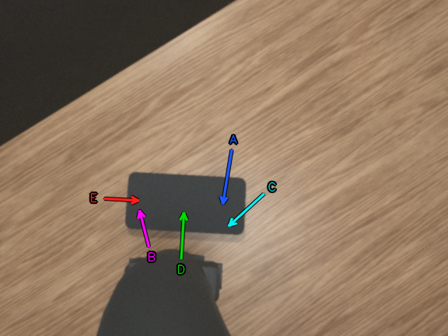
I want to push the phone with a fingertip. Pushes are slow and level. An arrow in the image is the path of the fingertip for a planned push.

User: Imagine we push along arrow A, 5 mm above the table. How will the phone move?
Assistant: It slides, and turns clockwise by about 25° (seen from above).

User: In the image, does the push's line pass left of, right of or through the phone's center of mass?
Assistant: Right of it

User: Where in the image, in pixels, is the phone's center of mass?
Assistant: [186, 203]

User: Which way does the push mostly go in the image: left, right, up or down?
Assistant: down
